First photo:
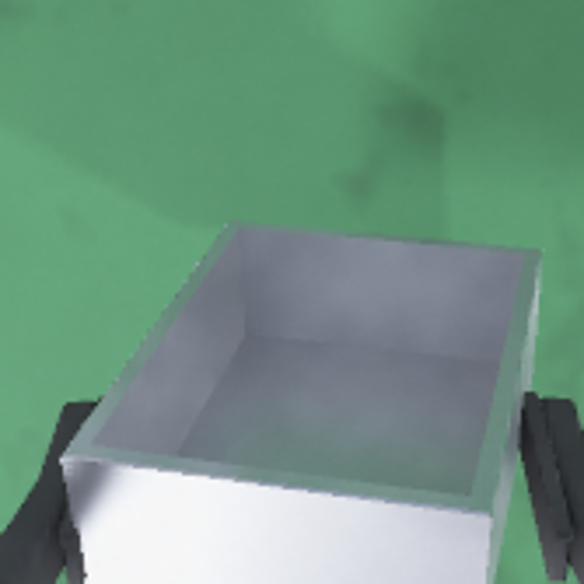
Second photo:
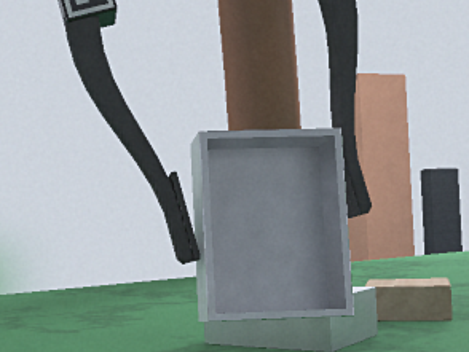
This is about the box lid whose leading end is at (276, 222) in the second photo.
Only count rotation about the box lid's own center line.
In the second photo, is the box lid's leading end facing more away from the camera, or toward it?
toward
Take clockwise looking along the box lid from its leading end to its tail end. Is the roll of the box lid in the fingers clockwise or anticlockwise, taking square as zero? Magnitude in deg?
clockwise, 13°
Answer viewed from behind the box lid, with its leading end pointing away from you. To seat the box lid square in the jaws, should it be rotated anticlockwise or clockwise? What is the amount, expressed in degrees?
clockwise, 13°
